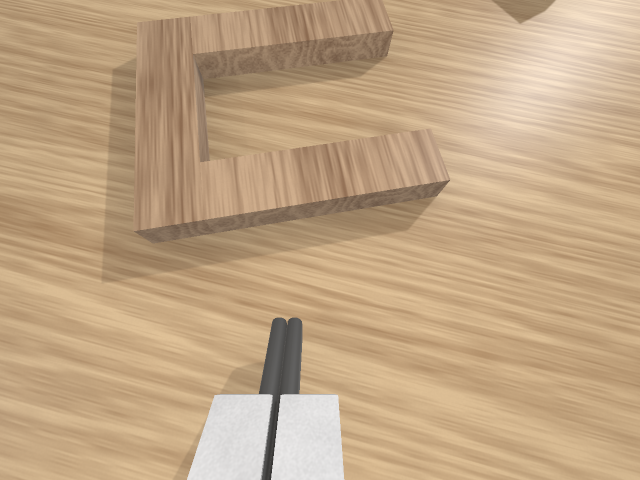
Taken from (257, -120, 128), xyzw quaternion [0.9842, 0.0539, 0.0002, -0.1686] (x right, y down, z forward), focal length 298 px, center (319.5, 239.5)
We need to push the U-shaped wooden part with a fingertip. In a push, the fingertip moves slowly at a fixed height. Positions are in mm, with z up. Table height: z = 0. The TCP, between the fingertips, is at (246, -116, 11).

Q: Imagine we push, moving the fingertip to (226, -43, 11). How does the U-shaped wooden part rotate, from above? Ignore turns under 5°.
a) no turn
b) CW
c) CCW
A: a
